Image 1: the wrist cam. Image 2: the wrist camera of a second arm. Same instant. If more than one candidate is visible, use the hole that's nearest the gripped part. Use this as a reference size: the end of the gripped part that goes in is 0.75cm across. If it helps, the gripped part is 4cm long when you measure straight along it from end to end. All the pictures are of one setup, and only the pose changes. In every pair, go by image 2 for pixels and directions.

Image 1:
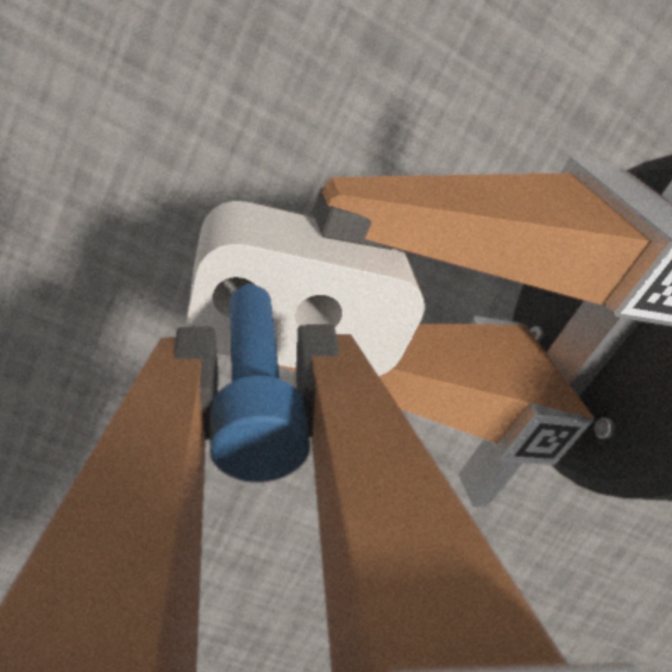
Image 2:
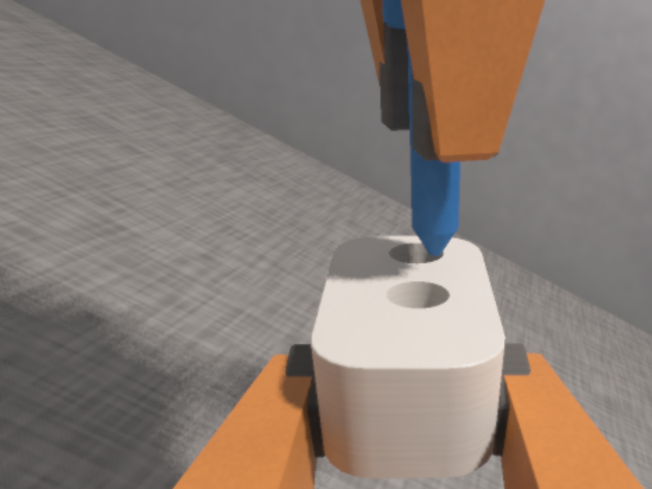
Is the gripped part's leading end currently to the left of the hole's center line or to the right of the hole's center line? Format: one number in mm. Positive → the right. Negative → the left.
3.1
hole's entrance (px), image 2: (416, 253)

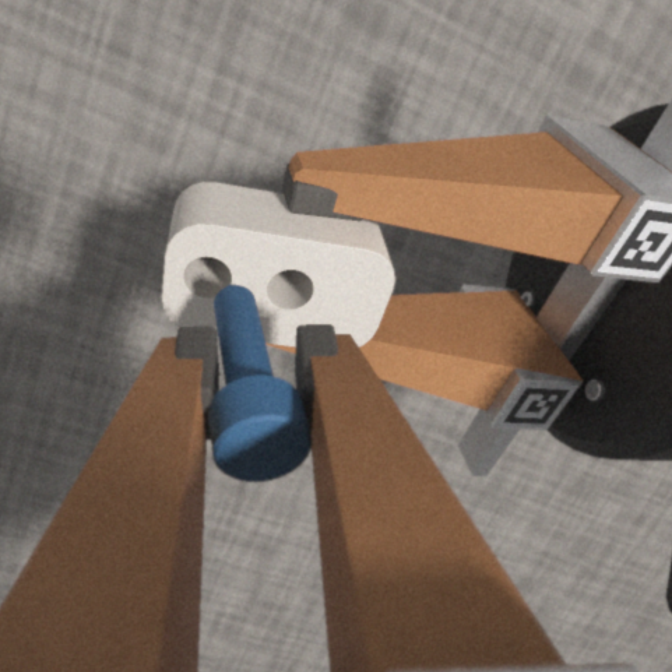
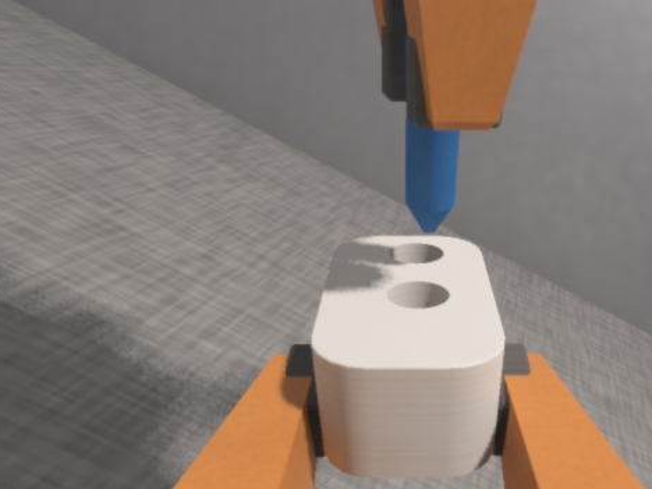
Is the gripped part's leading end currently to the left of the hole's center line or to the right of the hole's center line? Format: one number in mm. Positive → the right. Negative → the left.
2.0
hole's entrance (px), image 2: (416, 253)

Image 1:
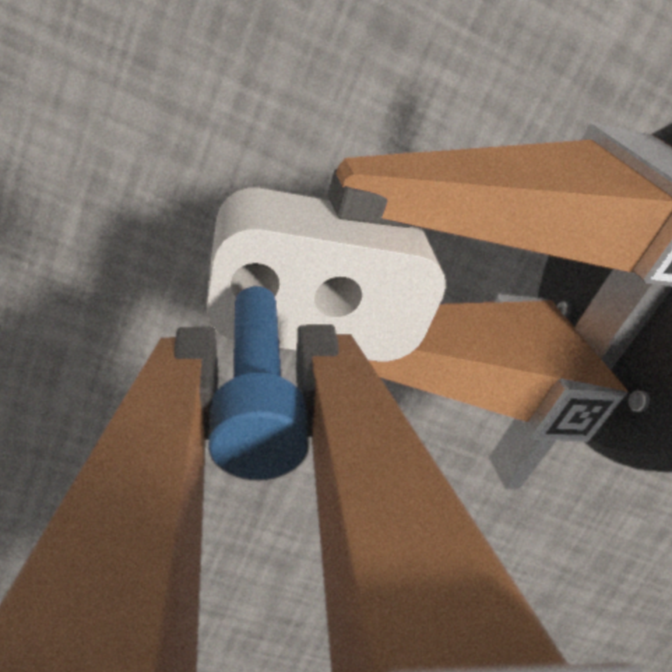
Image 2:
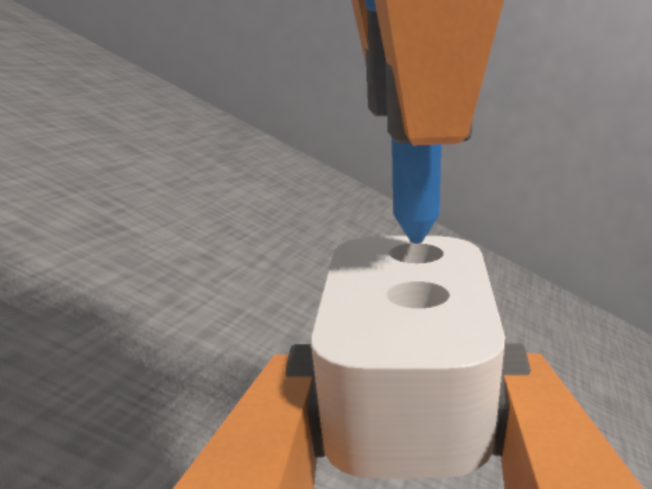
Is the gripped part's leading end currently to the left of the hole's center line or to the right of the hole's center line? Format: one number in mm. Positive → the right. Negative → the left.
0.0
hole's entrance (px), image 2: (416, 253)

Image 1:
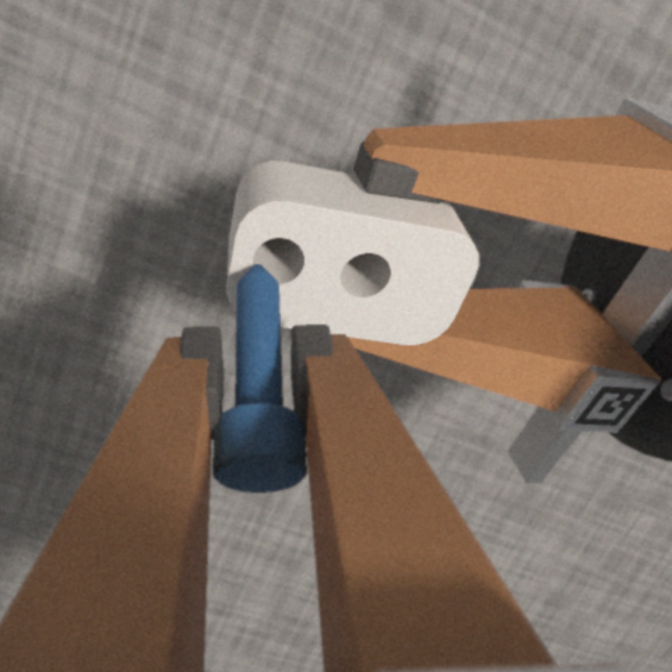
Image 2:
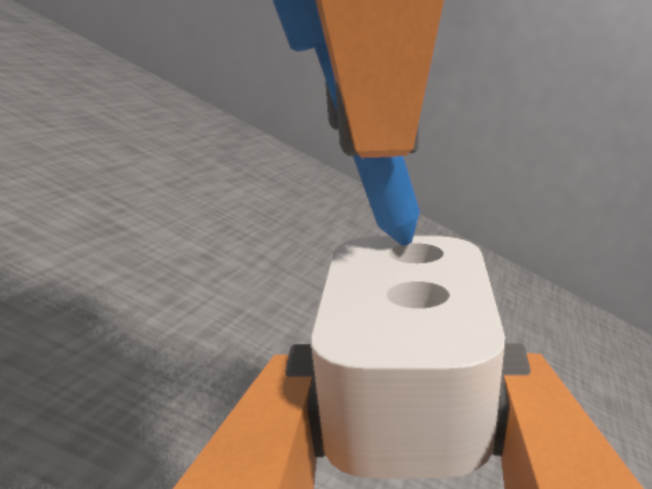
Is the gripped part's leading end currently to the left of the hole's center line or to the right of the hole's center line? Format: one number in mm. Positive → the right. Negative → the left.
-1.7
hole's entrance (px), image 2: (416, 253)

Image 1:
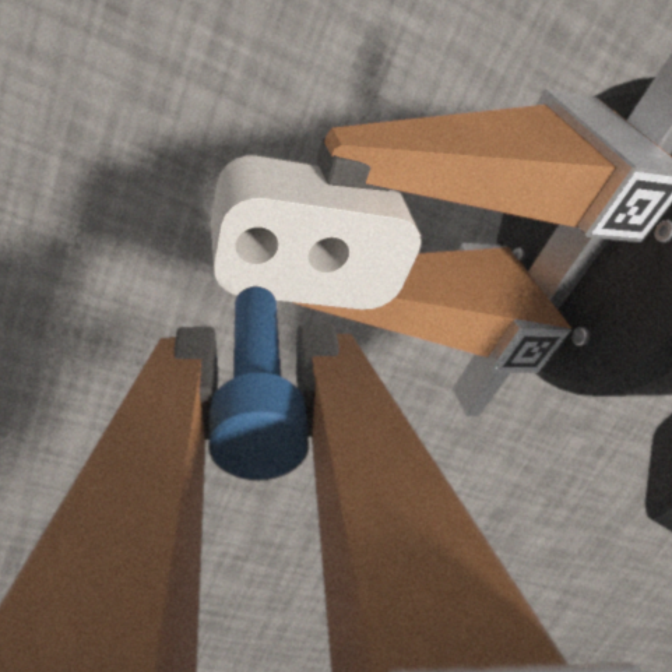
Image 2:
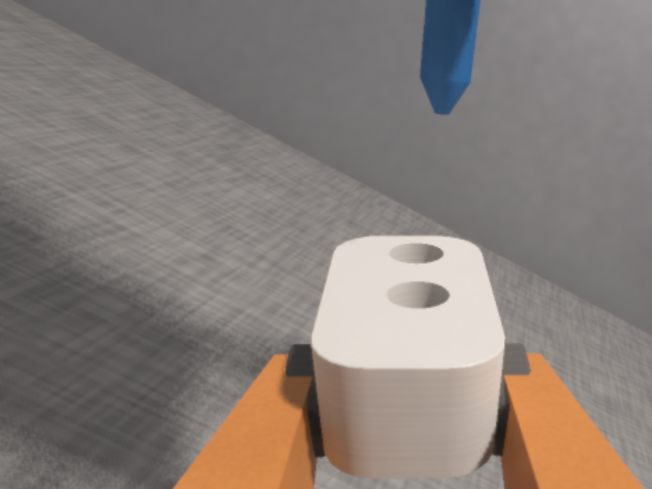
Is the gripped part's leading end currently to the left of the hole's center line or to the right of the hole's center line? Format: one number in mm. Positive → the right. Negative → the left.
3.7
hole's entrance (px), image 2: (416, 253)

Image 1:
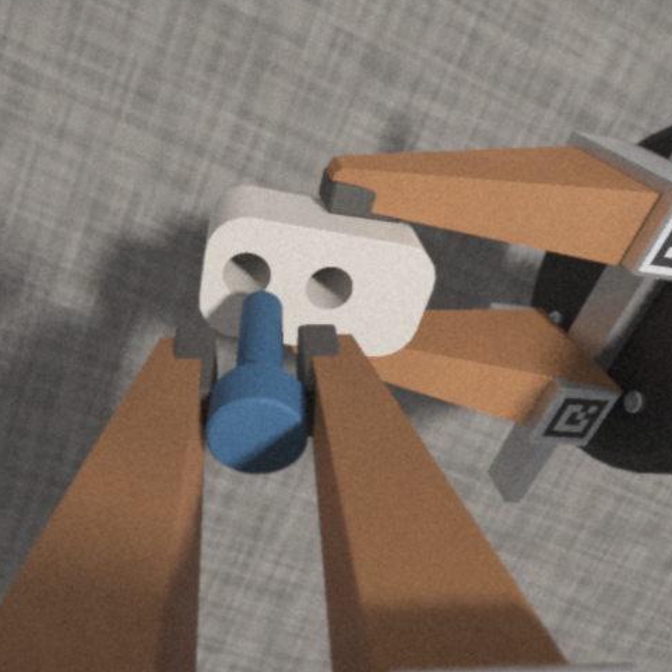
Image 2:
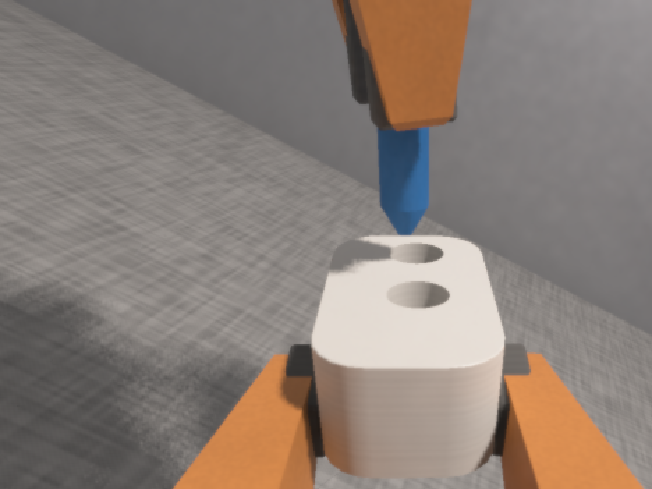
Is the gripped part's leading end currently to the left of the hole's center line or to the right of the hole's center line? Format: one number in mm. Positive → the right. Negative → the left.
-1.8
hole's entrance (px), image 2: (416, 253)
